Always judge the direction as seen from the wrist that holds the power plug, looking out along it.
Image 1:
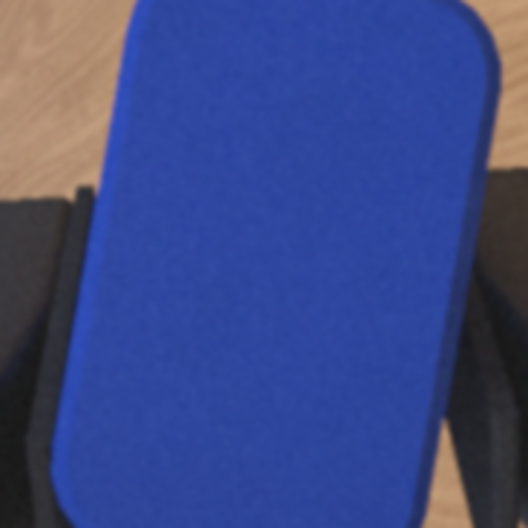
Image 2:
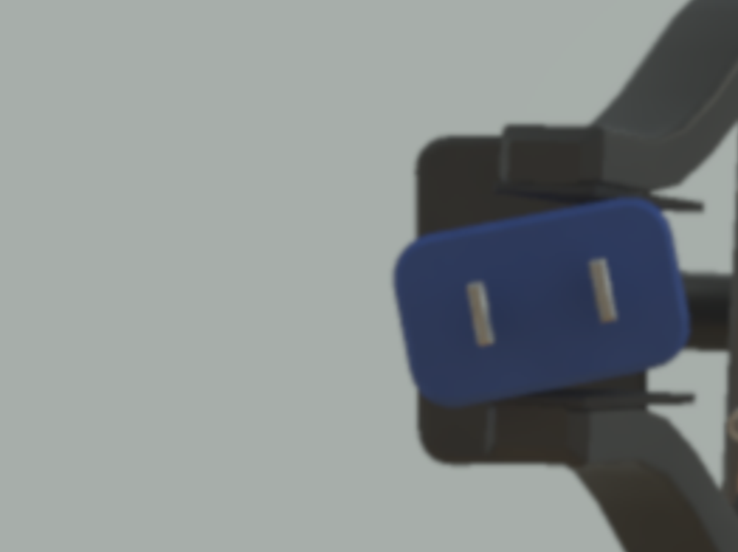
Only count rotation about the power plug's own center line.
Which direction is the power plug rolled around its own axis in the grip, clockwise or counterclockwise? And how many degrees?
clockwise, 13.6°

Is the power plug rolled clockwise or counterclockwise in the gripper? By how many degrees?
clockwise, 13.6°
